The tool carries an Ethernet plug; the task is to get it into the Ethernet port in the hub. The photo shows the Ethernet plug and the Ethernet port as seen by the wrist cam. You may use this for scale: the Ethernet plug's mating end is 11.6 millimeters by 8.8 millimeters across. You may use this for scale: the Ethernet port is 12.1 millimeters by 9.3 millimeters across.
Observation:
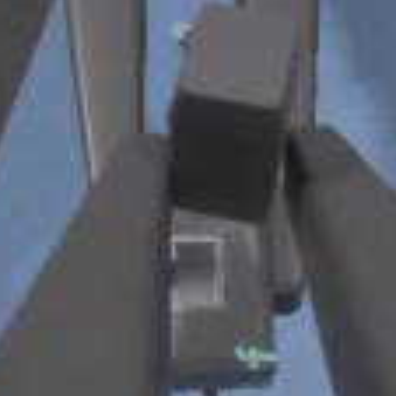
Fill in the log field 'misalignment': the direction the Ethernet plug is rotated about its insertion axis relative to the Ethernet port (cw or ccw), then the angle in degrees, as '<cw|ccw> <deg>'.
cw 15
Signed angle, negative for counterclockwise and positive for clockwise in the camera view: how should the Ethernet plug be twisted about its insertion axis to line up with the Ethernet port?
-15°
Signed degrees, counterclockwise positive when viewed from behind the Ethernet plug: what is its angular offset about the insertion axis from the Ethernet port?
-15
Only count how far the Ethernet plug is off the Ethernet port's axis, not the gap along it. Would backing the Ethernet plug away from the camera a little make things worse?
Yes
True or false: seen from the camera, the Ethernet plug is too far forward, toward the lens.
False
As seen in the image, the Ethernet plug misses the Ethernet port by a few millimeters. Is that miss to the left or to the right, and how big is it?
To the right, 4.3 mm
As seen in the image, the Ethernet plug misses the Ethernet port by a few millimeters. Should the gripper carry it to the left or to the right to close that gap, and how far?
To the left, 4.3 mm
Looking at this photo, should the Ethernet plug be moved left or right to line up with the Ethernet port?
It should be moved left.
